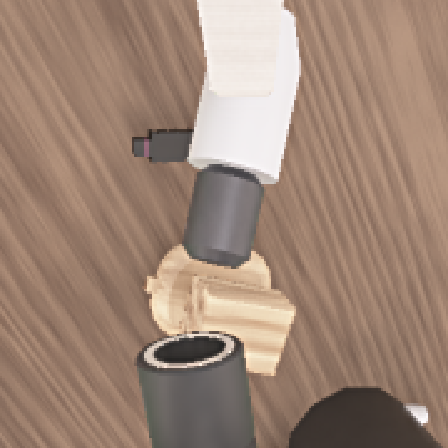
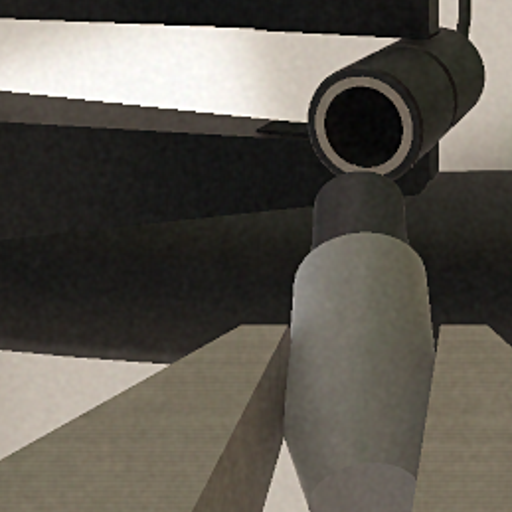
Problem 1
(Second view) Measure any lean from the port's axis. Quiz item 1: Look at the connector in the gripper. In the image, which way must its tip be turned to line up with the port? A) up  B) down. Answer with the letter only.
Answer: B

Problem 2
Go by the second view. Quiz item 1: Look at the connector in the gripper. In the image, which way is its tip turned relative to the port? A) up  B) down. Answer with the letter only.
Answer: A

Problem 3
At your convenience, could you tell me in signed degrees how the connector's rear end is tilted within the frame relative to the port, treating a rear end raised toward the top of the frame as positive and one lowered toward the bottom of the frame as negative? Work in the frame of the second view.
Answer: -19°

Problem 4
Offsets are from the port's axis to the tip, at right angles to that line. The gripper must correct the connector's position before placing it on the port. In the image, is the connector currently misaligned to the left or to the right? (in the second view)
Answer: To the right

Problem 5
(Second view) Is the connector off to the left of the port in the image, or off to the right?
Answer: It's off to the right.

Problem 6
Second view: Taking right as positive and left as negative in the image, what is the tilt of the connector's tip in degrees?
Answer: -21°

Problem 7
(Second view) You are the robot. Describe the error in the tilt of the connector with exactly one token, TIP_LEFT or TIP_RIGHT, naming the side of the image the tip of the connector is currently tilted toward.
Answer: TIP_LEFT

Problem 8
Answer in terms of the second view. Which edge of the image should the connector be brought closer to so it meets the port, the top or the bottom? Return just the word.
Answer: top

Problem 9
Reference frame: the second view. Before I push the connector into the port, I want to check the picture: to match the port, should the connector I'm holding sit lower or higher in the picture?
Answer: higher

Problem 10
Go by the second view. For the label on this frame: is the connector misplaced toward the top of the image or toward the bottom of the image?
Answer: Bottom
